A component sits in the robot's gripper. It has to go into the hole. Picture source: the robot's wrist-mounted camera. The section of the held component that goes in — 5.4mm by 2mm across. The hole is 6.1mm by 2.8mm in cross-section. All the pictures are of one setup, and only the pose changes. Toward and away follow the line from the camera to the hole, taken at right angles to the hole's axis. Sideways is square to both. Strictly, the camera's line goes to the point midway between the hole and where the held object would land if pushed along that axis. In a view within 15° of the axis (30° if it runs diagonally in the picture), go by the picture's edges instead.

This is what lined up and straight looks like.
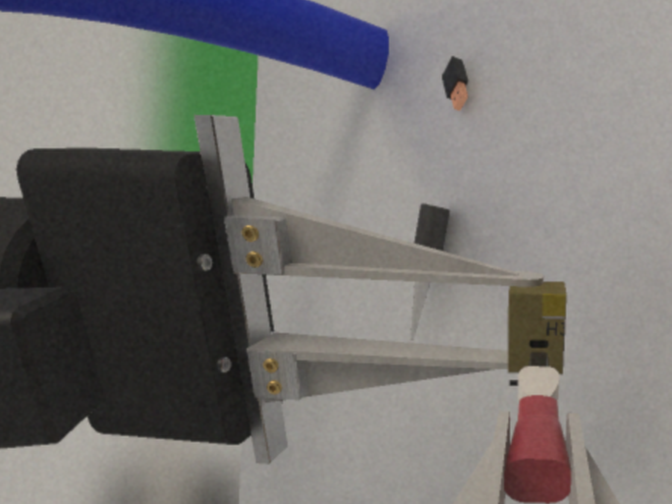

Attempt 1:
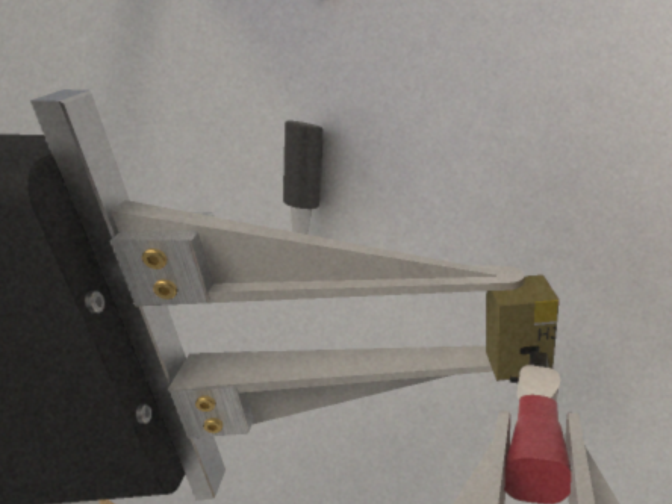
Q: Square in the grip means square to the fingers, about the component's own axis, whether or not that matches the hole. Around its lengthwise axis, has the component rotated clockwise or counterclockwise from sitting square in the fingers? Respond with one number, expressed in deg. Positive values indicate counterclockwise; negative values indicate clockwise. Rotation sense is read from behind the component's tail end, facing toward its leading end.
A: -7.2

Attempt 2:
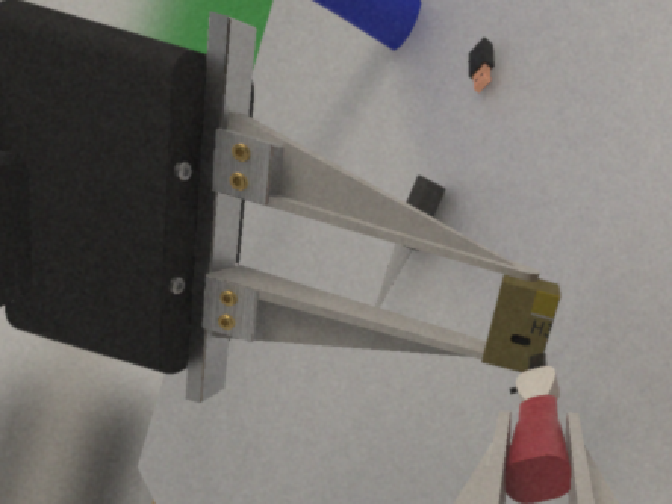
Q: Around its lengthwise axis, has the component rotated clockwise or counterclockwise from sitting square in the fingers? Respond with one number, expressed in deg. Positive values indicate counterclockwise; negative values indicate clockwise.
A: 16.0

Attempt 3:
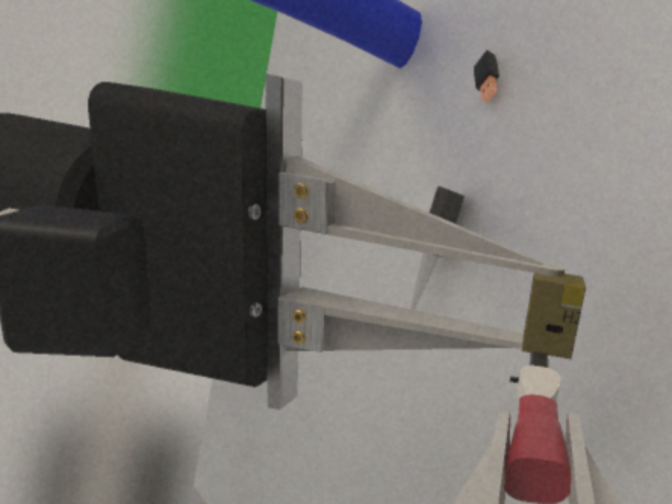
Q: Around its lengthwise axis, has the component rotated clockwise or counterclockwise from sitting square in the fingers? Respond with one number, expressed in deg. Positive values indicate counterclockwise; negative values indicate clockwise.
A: -8.1

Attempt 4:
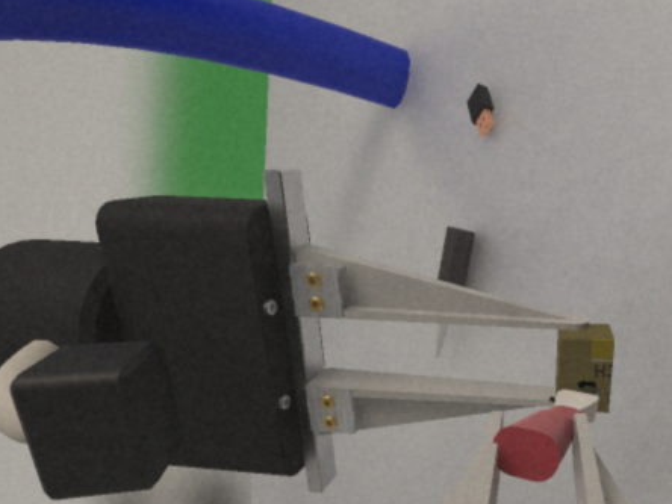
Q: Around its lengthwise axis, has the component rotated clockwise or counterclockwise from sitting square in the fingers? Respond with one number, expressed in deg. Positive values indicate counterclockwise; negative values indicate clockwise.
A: -6.7

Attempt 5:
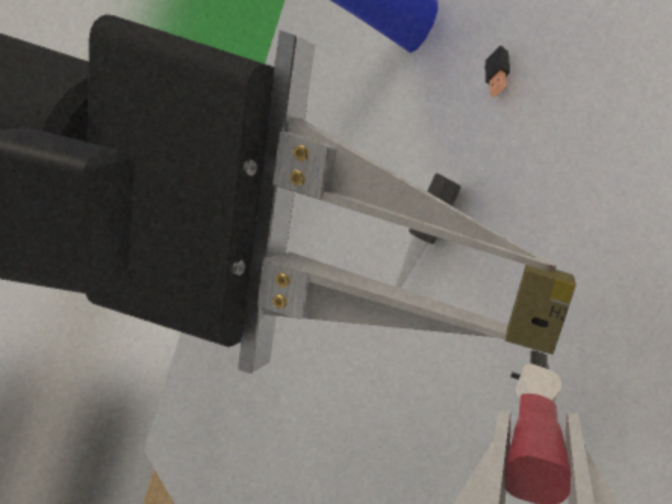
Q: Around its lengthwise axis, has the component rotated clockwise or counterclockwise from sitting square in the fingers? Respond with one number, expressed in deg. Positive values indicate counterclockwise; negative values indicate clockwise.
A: -17.9

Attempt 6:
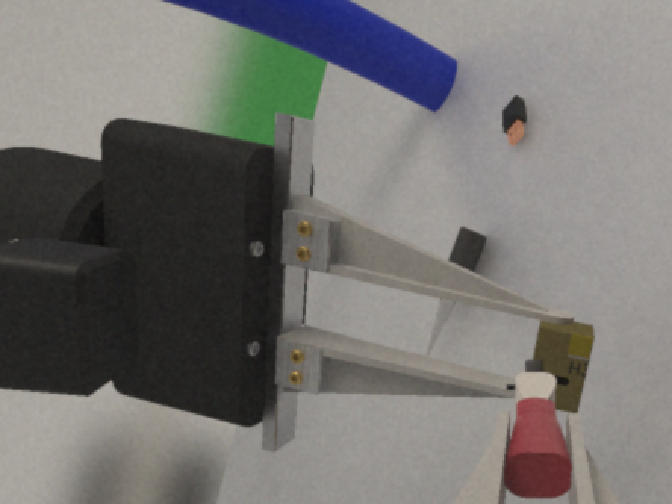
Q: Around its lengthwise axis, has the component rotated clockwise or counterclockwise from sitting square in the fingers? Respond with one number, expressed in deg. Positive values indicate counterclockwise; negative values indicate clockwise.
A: -0.1

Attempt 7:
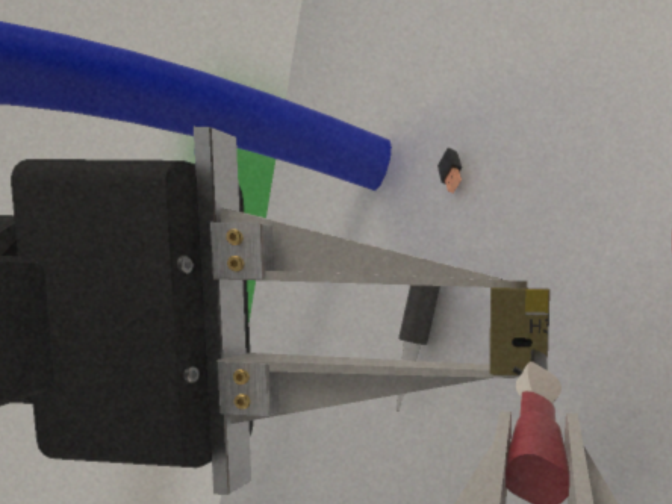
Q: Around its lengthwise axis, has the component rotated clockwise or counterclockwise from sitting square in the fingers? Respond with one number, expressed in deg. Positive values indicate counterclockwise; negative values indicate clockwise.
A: -30.6
